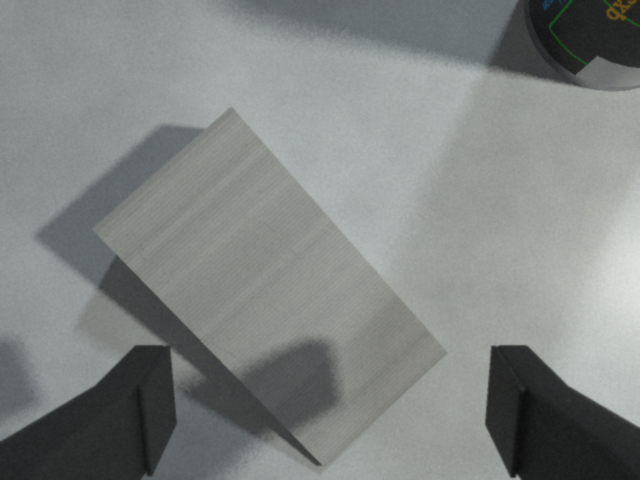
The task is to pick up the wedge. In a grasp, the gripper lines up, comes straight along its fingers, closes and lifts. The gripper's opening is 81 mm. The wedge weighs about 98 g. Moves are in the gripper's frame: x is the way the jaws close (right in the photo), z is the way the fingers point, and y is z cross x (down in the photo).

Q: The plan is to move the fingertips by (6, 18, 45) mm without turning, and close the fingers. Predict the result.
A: A finger hits the wedge on the way in.

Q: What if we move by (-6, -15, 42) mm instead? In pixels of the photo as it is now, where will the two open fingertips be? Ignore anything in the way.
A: (187, 277) and (435, 276)
